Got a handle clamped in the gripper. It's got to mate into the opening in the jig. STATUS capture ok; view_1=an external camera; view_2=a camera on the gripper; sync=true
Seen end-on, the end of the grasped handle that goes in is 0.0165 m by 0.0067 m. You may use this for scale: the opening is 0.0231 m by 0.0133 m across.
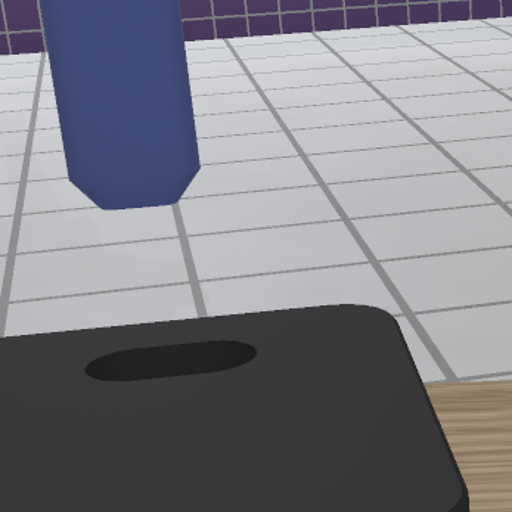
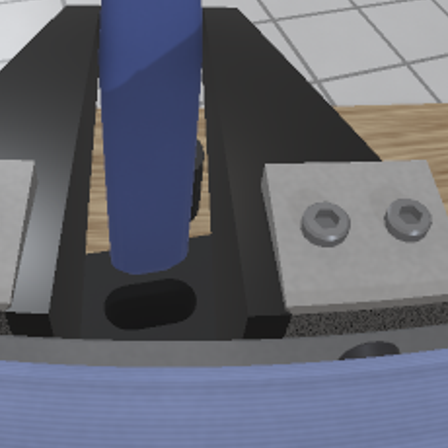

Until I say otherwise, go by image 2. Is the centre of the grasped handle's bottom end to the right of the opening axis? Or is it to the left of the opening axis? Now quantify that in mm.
Left, 0.4 mm
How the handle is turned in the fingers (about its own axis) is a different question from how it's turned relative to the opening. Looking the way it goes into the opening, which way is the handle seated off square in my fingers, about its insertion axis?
Counterclockwise
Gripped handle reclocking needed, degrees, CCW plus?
-12°
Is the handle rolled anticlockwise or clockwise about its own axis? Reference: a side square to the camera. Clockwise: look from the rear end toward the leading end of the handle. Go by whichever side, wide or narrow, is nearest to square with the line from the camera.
Anticlockwise
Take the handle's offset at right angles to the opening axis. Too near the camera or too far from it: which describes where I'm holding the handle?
Too near the camera.
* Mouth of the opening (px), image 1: (171, 360)
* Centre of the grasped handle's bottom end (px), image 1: (139, 204)
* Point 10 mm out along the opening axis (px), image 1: (161, 290)
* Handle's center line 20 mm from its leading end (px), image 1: (116, 45)
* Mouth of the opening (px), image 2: (150, 304)
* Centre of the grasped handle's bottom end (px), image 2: (149, 265)
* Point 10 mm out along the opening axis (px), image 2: (150, 282)
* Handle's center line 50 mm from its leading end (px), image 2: (150, 92)
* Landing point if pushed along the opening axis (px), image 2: (148, 315)
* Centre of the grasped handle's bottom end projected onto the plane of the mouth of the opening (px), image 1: (163, 368)
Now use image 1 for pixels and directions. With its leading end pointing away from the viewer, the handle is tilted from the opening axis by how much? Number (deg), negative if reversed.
0
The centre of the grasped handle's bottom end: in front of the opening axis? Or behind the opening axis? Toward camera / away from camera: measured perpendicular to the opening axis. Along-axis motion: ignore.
In front
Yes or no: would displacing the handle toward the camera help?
No
